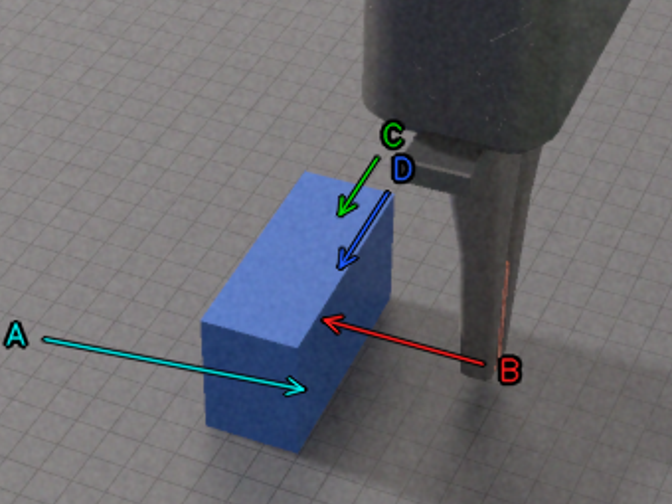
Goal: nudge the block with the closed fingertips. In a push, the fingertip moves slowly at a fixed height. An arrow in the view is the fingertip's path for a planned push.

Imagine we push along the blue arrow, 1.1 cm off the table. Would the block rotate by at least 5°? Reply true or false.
false
